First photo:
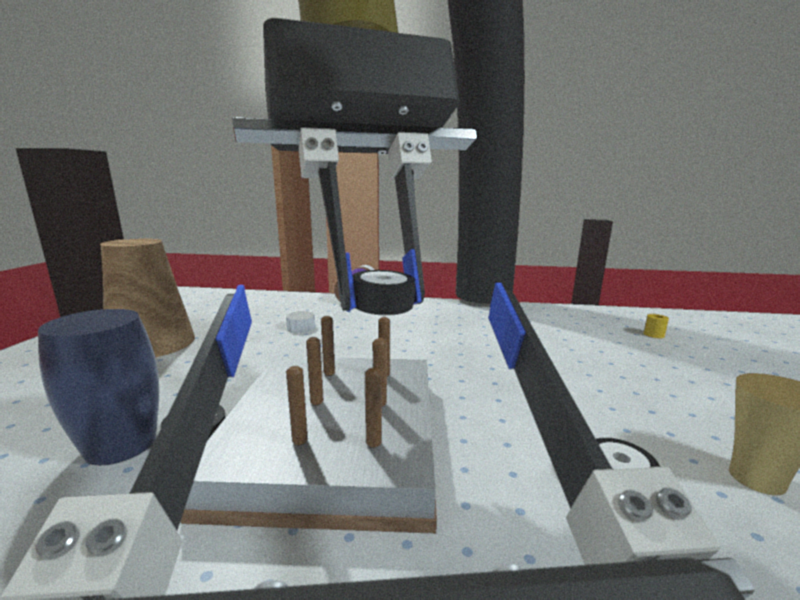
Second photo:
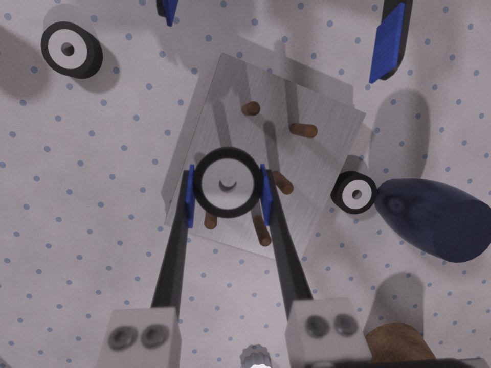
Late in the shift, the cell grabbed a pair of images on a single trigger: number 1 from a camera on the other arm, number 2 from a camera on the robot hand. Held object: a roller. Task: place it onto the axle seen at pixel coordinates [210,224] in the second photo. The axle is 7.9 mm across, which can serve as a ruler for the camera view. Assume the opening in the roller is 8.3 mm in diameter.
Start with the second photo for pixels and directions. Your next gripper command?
Swing the roller's rear end 2.7 degrees to the right and 2.1 degrees away from the viewer, pivoting on its leading end. Shift the roller 9.5 mm to the left and 32.0 mm away from the viewer. Then push it straight on.
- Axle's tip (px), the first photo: [384, 317]
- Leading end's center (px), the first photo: [382, 305]
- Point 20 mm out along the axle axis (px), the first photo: [384, 286]
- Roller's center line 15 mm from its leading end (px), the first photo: [383, 277]
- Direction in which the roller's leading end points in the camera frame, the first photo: [-0.06, 0.94, 0.33]
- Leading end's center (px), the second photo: [228, 178]
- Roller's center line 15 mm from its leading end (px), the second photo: [227, 184]
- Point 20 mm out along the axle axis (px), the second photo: [209, 238]
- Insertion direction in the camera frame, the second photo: [-0.09, -0.23, 0.97]
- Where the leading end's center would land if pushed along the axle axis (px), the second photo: [227, 171]
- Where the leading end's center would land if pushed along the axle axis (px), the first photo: [382, 338]

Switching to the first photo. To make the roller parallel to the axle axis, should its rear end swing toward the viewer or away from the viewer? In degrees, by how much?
Away, 1.3 degrees
